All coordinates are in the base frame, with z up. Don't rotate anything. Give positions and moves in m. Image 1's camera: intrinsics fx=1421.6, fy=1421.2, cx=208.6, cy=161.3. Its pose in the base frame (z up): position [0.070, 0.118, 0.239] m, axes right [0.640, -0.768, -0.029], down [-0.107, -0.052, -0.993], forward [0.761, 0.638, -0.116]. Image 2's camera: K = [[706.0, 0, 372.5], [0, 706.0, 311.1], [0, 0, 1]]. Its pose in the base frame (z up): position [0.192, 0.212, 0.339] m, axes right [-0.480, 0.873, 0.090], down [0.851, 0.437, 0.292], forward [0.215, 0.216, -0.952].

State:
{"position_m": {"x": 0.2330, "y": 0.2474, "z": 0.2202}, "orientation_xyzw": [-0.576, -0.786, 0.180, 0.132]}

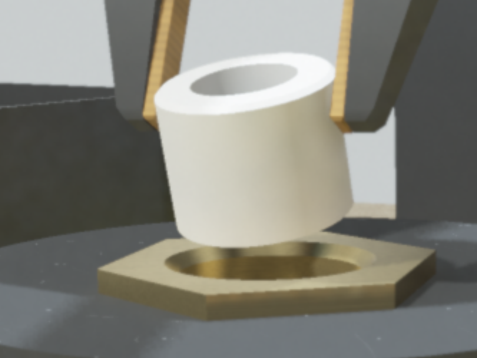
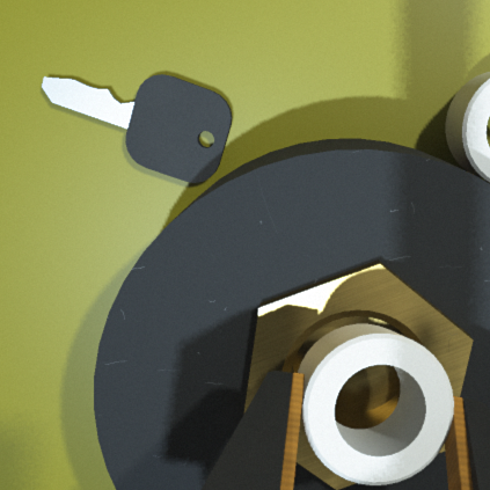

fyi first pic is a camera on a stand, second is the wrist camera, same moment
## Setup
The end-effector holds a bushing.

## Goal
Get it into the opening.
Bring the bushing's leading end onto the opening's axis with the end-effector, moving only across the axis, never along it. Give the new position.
{"x": 0.2345, "y": 0.2479, "z": 0.2202}
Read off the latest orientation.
[-0.576, -0.786, 0.180, 0.132]
